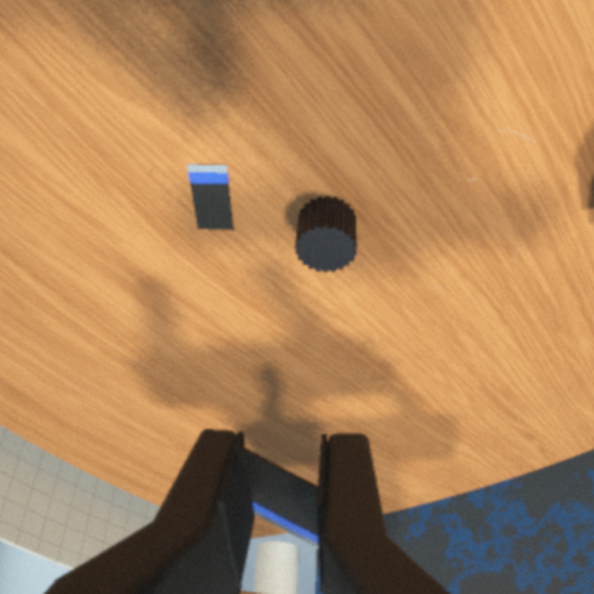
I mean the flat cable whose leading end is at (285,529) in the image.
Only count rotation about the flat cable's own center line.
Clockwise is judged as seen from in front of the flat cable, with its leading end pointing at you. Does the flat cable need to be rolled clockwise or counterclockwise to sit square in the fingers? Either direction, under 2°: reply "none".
clockwise
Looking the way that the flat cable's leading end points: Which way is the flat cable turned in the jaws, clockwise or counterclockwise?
clockwise
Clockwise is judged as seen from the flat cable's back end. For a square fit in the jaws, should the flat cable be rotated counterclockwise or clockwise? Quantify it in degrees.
counterclockwise, 27°
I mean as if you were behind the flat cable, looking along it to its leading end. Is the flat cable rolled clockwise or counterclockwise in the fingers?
clockwise
